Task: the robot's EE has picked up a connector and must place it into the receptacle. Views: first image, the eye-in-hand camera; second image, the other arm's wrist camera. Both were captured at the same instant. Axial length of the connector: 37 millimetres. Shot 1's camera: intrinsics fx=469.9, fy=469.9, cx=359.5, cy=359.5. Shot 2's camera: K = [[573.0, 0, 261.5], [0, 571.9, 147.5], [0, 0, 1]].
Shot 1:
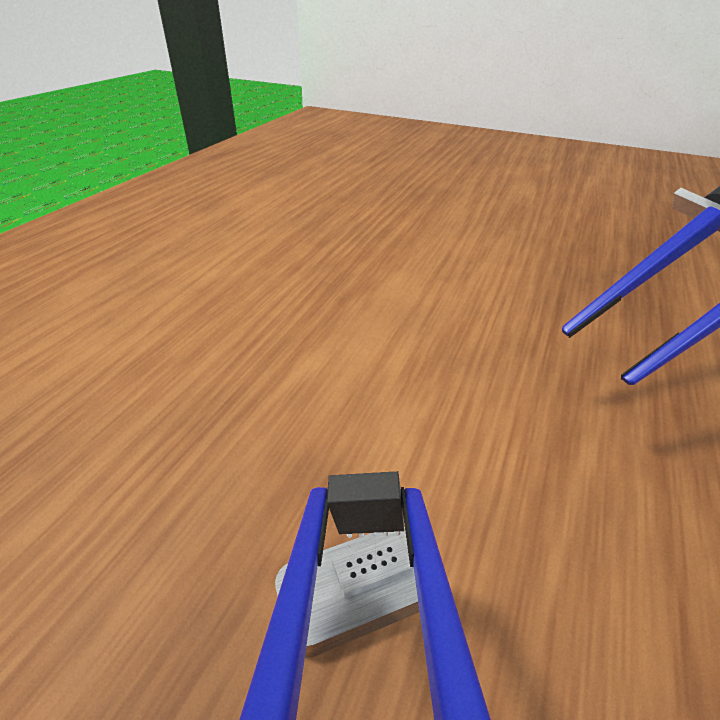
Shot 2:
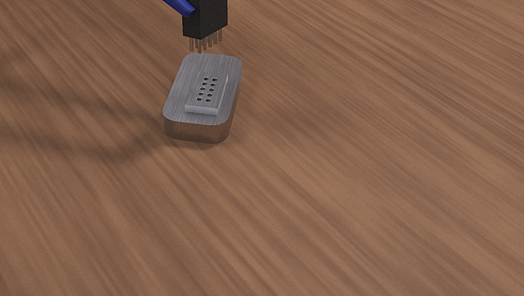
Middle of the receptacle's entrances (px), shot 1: (371, 561)
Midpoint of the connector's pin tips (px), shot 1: (373, 528)
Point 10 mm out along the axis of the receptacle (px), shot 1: (372, 550)
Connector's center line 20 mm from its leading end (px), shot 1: (368, 507)
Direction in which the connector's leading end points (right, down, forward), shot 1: [0.13, 0.68, 0.72]
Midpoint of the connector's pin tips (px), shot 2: (206, 45)
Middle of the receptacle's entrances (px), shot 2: (207, 88)
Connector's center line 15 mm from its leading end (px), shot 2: (205, 19)
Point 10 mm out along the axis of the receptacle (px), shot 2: (206, 74)
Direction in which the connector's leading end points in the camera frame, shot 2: [-0.02, 0.85, 0.53]
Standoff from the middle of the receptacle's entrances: 28.8 mm
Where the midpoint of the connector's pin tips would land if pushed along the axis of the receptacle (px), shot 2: (206, 88)
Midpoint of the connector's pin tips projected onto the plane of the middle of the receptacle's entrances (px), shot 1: (371, 561)
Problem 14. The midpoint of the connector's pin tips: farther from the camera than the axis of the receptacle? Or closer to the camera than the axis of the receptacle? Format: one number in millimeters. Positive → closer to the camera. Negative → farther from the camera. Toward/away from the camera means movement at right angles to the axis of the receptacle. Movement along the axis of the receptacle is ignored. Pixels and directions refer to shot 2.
-0.3
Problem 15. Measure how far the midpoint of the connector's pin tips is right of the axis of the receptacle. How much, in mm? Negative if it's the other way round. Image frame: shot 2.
-0.1
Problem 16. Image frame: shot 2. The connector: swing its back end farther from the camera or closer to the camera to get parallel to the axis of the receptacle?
Closer
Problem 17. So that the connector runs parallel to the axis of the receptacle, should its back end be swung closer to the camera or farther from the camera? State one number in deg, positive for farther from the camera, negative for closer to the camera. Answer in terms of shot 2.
-10.3
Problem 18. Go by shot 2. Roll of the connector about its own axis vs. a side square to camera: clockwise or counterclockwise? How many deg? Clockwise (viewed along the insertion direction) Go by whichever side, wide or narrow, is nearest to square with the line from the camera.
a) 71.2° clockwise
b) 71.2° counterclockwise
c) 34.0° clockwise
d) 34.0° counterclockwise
c
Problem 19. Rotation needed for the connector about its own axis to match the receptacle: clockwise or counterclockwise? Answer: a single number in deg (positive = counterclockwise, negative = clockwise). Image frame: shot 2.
22.1
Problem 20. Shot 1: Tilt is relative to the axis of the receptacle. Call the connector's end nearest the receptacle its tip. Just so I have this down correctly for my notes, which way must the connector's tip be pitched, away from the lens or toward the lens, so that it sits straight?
Toward
